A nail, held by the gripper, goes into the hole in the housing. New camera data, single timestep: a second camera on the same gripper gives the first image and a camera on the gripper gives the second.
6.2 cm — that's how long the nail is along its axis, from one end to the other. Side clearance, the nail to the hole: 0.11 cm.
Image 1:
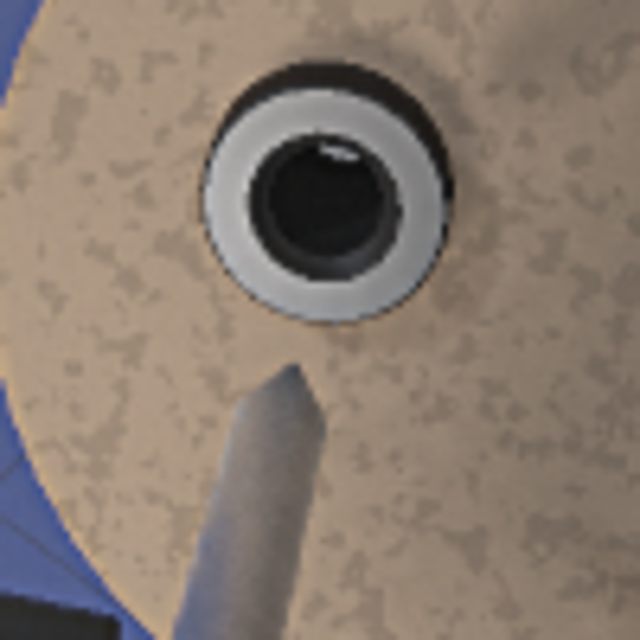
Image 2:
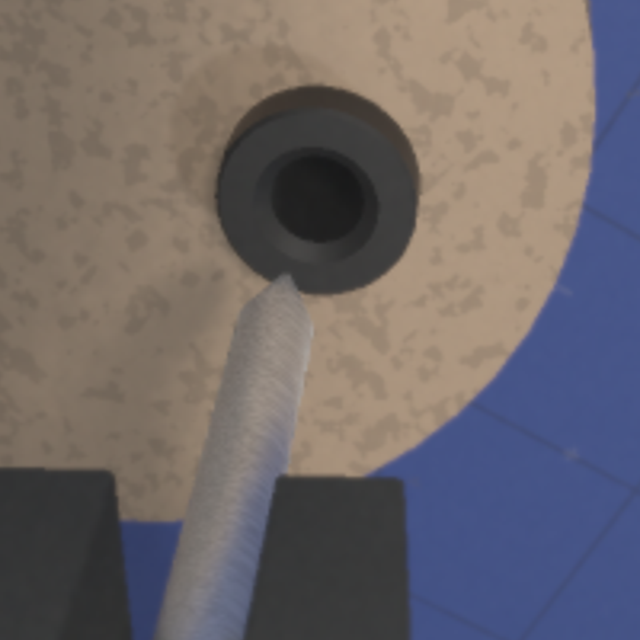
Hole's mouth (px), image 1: [324, 209]
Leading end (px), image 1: [294, 368]
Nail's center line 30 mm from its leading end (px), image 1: [232, 621]
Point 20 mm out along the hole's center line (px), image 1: [295, 328]
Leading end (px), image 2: [286, 277]
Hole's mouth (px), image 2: [316, 206]
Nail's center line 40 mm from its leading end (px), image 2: [216, 588]
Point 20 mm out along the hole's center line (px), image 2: [291, 321]
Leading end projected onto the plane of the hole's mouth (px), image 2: [310, 171]
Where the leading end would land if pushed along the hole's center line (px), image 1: [321, 252]
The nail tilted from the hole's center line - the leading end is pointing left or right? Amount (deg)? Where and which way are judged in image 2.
0°
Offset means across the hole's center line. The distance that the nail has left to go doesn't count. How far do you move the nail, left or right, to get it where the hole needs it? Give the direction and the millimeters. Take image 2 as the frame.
1.1 mm right
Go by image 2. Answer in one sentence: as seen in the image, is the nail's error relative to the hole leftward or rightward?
Its error is leftward.
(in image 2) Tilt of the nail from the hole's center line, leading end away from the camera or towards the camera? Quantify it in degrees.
Away, 1°
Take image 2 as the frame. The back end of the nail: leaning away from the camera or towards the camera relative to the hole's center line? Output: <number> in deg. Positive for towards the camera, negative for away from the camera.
1
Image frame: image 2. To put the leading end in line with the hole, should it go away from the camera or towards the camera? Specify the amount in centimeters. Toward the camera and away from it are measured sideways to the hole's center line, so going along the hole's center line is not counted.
Away, 0.28 cm
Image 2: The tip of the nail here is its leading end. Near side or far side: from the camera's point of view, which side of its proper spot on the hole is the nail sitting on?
Near side
